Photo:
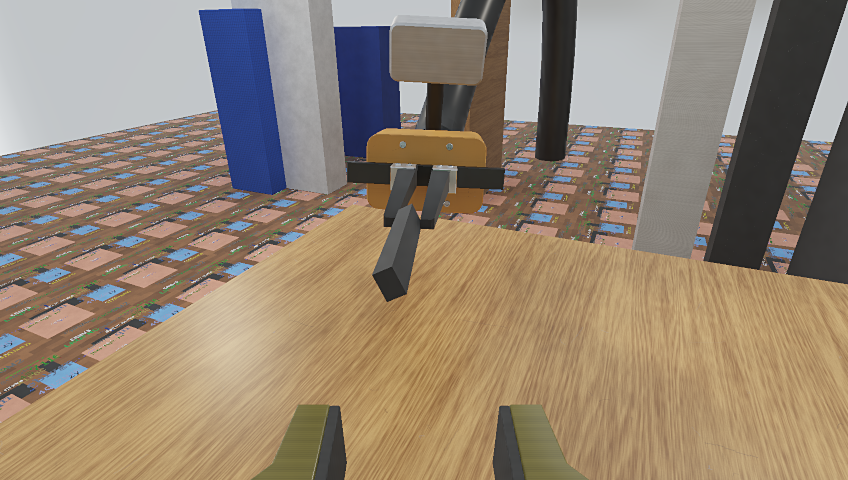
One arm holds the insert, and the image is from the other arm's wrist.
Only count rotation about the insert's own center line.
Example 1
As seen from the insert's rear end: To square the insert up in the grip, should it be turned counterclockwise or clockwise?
Counterclockwise
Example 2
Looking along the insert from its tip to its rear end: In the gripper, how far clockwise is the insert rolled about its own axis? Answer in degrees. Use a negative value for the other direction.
-28
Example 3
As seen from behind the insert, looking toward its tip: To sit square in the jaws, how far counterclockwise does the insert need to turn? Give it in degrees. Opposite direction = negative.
+28
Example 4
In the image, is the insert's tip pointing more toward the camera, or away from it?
Toward
